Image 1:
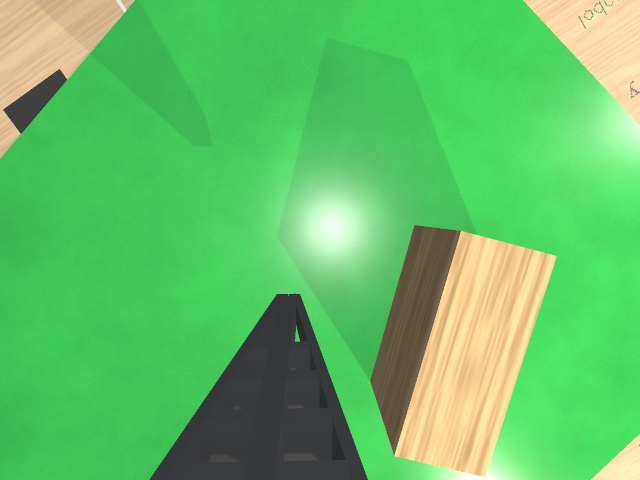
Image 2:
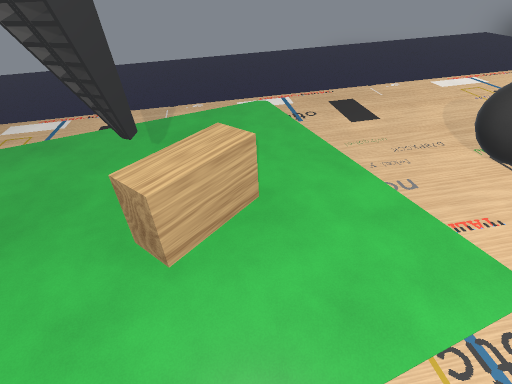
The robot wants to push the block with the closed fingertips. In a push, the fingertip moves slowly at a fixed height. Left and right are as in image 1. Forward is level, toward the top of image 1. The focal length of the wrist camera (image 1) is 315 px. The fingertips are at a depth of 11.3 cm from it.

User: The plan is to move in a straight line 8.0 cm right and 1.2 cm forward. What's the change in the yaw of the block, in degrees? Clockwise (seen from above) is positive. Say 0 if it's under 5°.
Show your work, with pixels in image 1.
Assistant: The push goes from (288, 304) to (511, 270).
In image 1, it goes mostly right.
The center of mass is at (444, 331). Projected to the push's height, it's at (465, 350).
The push's line passes above the center of mass.
Pushing right, above the center of mass, turns it clockwise.
Answer: 34
